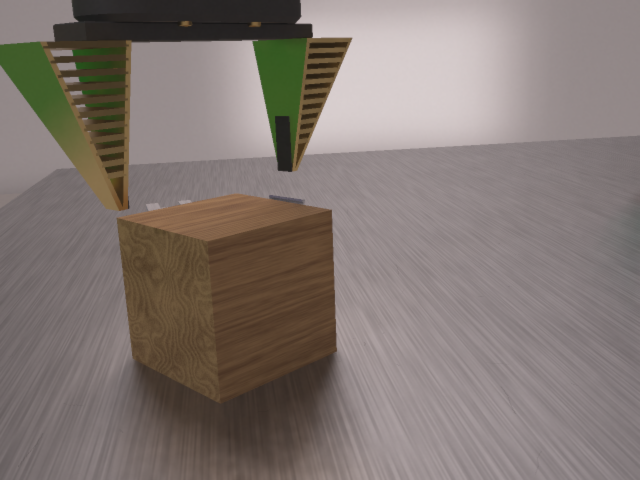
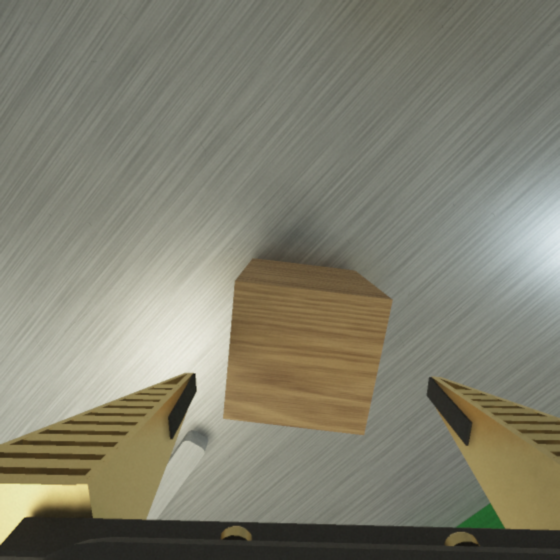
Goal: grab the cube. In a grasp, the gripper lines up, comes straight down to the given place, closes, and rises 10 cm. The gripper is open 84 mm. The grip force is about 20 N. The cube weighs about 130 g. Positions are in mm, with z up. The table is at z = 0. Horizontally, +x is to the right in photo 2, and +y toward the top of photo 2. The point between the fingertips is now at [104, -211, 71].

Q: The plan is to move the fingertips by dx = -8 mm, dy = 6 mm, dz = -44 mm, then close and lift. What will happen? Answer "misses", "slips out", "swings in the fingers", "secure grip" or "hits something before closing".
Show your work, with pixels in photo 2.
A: Open fingertips: [206, 323] and [371, 326]
Their height above the table: 27 mm
Way in: clear.
The fingers overlap it by 33 mm from their tips.
Width at the pads: 60 mm
Once gripped, the pads press on it about 5° from head-on.
Weight: about 130 g
Center of mass: [299, 332], 3 mm horizontally from the middle of where it's gripped
The pads can hold that.
Answer: secure grip

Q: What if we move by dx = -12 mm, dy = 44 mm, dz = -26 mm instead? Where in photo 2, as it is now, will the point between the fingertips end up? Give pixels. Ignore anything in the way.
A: [280, 254]

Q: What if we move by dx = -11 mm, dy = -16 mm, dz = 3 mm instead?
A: [280, 427]
